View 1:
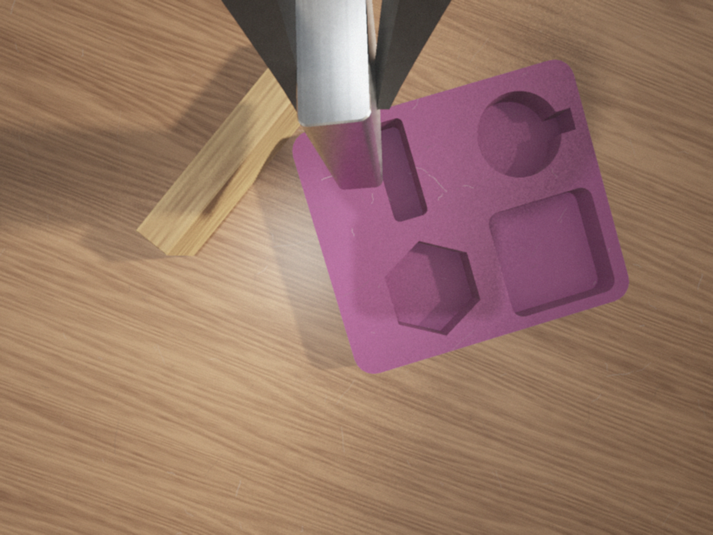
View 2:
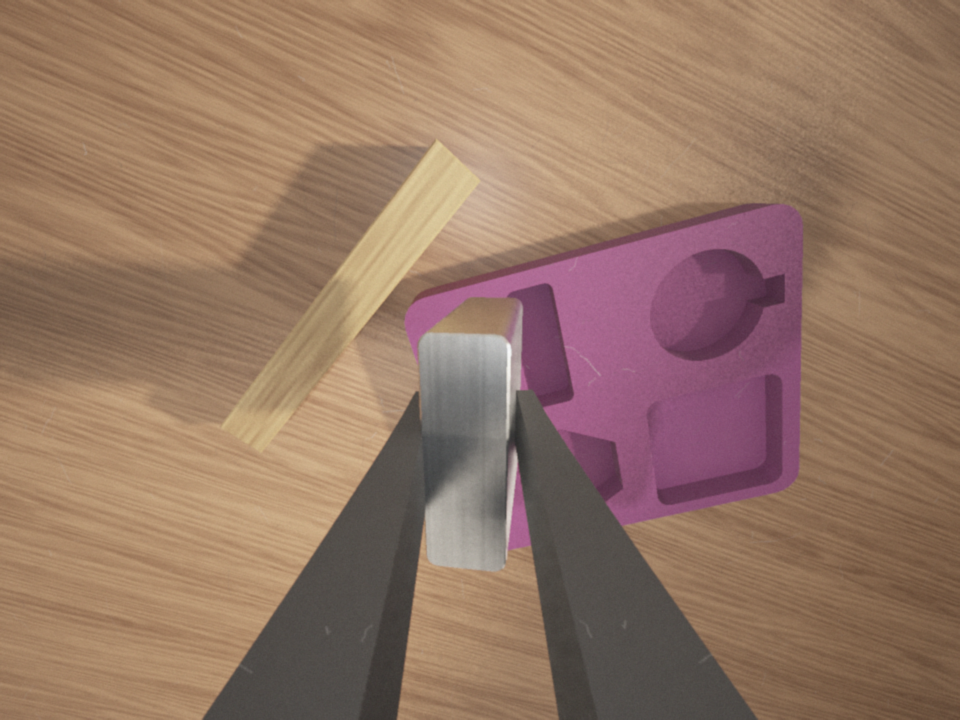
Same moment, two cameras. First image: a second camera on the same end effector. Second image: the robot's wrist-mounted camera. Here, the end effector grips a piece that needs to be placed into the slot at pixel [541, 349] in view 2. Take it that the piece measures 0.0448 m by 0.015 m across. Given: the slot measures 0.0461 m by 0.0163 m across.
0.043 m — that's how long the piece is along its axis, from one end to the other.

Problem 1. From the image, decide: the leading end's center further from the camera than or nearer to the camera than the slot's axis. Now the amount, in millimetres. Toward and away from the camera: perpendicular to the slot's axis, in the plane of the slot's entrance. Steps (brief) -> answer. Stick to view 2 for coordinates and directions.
View 2: leading end at [492, 381], slot at [541, 349]
View 1: leading end at [358, 123], slot at [398, 170]
Let g be the gap along the axis, d the offset away from view 2's camera, and s the offset to the right in view 2
s ≈ -17.2 mm
In view 2 it looks 2.6 mm out along the axis: 0.37 g + 0.92 d + 0.14 s = 2.6
In view 1 it looks 6.6 mm out along the axis: 0.3 g - 0.64 d + 0.71 s = 6.6
Solving: g = 40.0 mm, d = -10.6 mm
Answer: 10.6 mm nearer
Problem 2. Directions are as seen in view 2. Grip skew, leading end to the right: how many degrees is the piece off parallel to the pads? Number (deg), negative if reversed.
9
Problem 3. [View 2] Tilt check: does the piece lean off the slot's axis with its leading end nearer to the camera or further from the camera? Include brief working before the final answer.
Leading end at [492, 381]
30 mm back along its center line: [475, 430]
If it were straight, that would be at [498, 443]
The difference has a component of 17.4 px nearer to the camera
At about 4.36 px/mm, that's 17.4 / 4.36 = 4.0 mm
Its back end leans asin(4.0 / 30) = 8° that way, so its leading end points further from the camera
Answer: Further
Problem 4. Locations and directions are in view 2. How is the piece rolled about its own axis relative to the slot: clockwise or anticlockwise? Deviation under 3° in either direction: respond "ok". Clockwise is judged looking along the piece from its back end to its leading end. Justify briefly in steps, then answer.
Across its leading end, its midline runs from [464, 380] to [520, 382]
Matched to the slot, that would run from [465, 386] to [519, 376]
So it's rolled about 14° clockwise
Answer: Clockwise
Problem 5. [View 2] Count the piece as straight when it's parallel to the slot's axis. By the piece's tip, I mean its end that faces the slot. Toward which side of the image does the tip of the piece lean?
Right
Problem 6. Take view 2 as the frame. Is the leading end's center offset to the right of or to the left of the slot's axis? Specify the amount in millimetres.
17.2 mm left
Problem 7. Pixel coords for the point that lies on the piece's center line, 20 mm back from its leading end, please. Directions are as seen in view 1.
[348, 85]
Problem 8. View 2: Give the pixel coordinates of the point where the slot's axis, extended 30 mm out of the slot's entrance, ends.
[557, 384]
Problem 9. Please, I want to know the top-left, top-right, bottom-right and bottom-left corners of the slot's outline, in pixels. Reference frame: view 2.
[504, 293], [551, 281], [575, 399], [533, 409]
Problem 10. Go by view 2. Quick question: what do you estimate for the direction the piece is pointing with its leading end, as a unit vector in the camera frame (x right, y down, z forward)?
[0.14, -0.28, 0.95]
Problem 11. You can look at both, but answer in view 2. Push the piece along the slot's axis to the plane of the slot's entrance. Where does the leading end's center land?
[487, 335]
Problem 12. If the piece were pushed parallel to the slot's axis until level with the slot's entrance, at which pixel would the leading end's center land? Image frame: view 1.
[355, 159]
